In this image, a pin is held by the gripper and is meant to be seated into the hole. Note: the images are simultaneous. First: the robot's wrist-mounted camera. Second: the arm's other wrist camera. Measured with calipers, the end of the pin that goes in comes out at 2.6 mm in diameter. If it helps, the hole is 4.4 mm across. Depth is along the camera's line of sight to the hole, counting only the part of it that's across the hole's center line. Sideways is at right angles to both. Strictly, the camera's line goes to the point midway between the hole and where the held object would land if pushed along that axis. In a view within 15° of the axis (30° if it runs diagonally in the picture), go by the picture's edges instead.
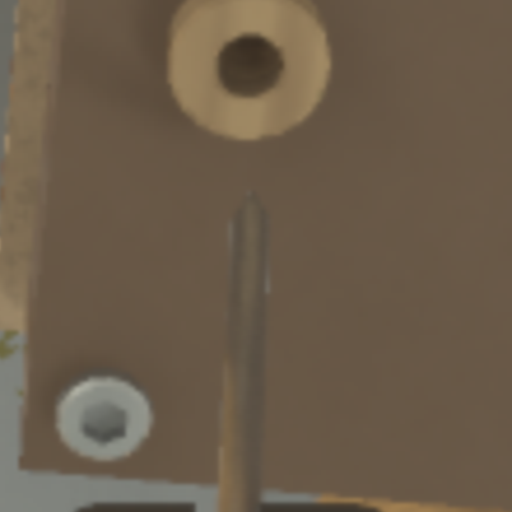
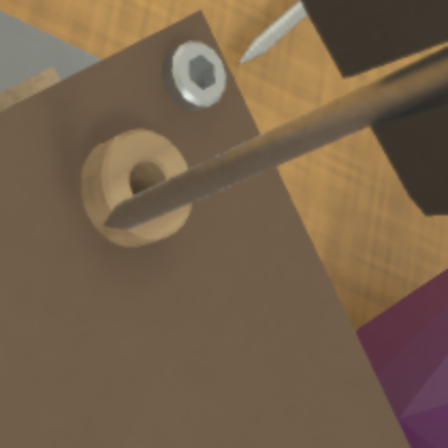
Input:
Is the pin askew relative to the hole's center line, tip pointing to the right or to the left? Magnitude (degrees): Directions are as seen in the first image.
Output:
5° right
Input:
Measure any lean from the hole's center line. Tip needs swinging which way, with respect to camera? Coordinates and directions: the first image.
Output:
Away from the camera.
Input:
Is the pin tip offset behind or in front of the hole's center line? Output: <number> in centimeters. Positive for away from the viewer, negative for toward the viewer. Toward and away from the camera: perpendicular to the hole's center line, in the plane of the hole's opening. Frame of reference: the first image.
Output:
0.8
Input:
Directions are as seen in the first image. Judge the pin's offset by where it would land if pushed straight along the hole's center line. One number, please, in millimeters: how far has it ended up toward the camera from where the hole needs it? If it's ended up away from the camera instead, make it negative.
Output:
-8 mm
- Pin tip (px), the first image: (252, 192)
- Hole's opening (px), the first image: (249, 68)
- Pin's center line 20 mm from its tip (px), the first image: (244, 372)
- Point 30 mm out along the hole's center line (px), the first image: (274, 270)
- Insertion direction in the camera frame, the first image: [0.00, -0.44, 0.90]
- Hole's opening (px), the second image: (150, 182)
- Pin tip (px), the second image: (105, 224)
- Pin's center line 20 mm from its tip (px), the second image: (232, 167)
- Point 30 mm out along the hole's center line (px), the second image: (416, 74)
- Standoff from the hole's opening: 0.2 cm
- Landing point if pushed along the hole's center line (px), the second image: (94, 228)
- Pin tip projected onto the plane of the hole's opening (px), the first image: (251, 182)
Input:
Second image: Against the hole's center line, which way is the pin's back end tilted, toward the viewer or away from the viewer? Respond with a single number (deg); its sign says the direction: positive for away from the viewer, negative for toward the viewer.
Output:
-9
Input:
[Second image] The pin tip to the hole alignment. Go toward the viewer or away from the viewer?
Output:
Away
